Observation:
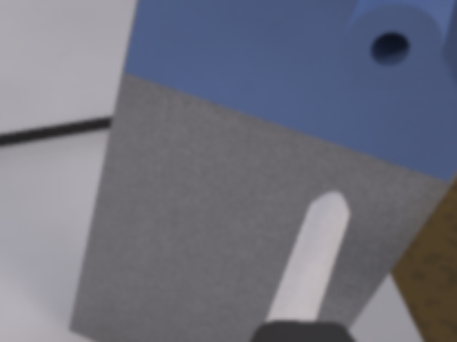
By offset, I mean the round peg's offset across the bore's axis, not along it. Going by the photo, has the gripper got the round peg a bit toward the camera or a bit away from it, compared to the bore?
A bit away from the camera, 2 mm.
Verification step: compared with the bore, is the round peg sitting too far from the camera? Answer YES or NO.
YES
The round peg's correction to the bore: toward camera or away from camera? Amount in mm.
Toward camera, 2 mm.
